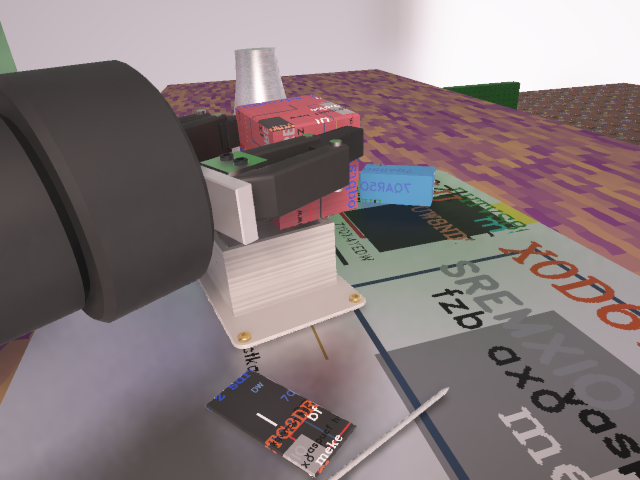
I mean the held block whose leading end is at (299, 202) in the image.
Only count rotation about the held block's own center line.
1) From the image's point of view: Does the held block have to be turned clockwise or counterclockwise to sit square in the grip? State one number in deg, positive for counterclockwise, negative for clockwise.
16
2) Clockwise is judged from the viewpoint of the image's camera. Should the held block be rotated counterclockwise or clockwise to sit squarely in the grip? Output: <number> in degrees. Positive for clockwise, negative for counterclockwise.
-16
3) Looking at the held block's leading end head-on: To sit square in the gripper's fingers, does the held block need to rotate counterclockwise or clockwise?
Clockwise
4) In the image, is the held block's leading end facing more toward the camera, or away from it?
Away
